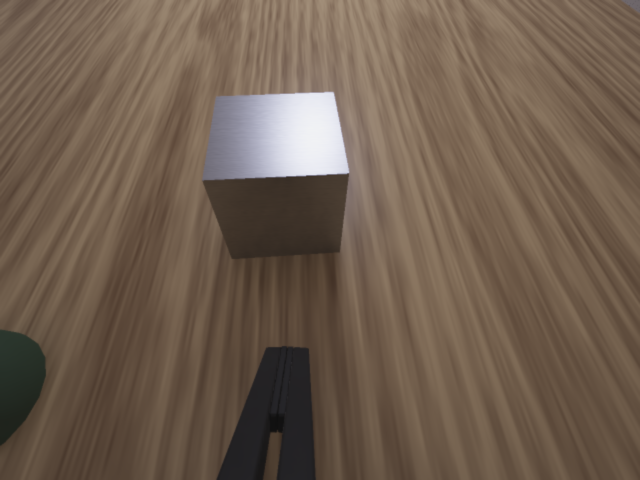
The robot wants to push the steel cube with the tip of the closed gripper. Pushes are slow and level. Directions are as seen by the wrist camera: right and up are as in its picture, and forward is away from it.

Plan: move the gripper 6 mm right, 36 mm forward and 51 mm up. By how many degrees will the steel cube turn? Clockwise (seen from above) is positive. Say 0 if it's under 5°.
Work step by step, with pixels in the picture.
The push goes from (287, 353) to (308, 217).
In the picture, it goes mostly up.
The center of mass is at (281, 178). Projected to the push's height, it's at (283, 196).
The push's line passes right of the center of mass.
Pushing up, right of the center of mass, turns it counterclockwise.
Answer: -9
